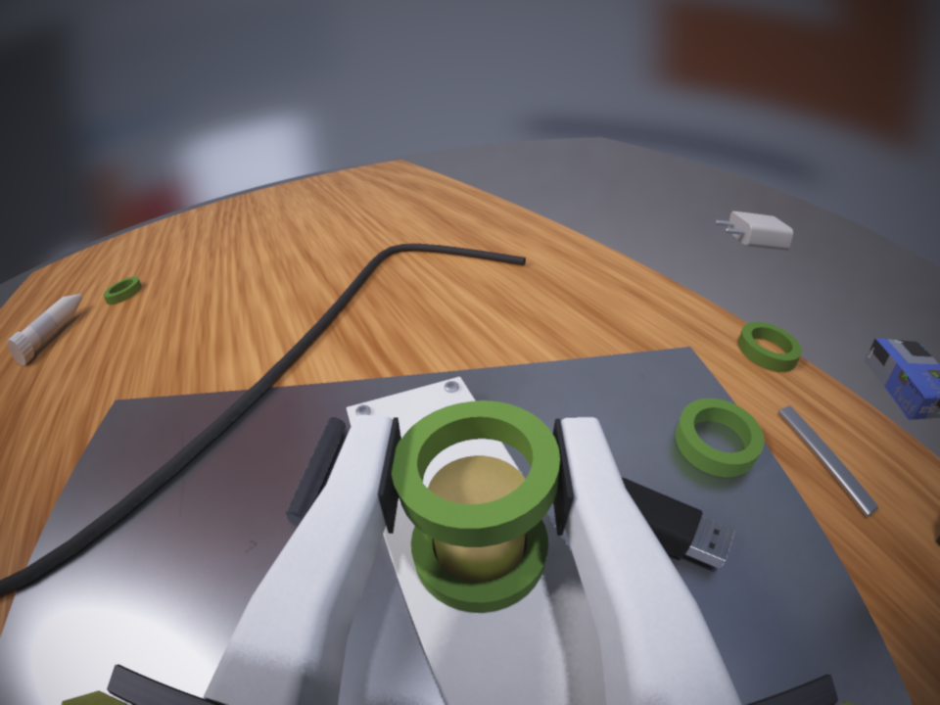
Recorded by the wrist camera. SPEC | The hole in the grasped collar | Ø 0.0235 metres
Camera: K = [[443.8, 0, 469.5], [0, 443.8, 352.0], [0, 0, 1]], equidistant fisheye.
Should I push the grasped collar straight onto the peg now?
No. Swing the grasped collar's back end 3.5° to the right, pivoting on its bottom. Move the grasped collar 2.3 mm nearer to the camera. Then guide it straight on.
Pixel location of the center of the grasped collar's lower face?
(477, 478)
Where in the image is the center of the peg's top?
(477, 493)
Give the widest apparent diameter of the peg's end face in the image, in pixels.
103
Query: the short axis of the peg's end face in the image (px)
82
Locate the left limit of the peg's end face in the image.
(426, 495)
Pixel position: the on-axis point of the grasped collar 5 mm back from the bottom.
(475, 463)
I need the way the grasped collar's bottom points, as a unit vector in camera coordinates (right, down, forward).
[0.09, 0.81, 0.58]
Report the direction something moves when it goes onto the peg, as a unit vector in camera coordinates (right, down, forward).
[0.03, 0.81, 0.58]
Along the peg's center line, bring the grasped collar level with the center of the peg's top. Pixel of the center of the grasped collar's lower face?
(477, 485)
